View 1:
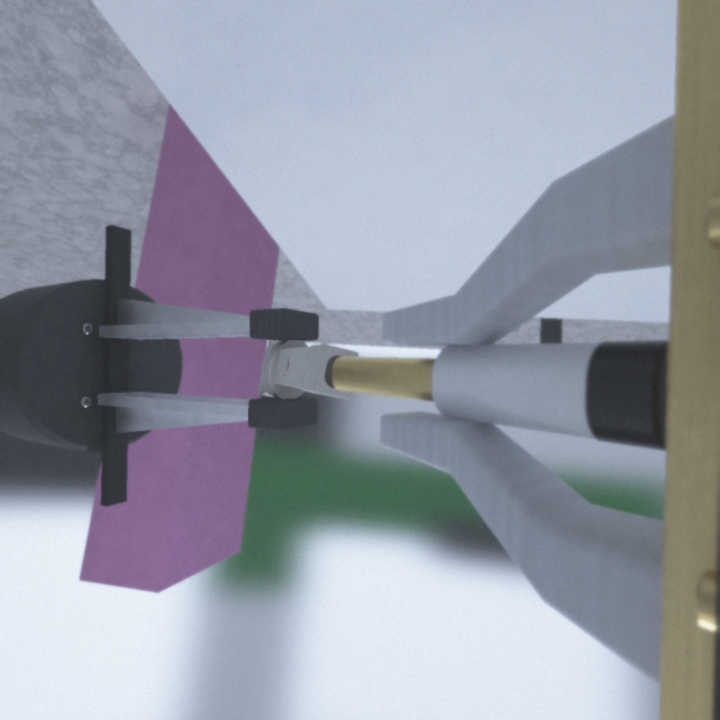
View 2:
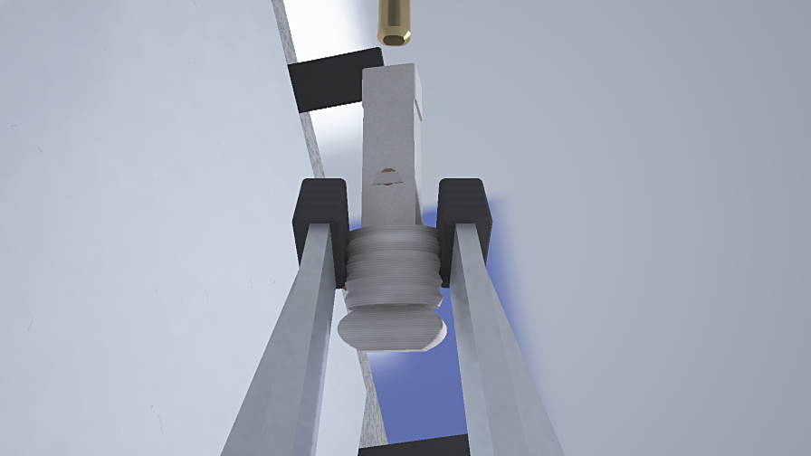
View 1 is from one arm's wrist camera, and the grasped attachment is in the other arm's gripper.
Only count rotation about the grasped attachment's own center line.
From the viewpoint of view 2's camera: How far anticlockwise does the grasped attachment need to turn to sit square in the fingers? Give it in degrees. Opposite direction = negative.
-11

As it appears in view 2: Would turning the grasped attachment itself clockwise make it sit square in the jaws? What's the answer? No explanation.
Yes
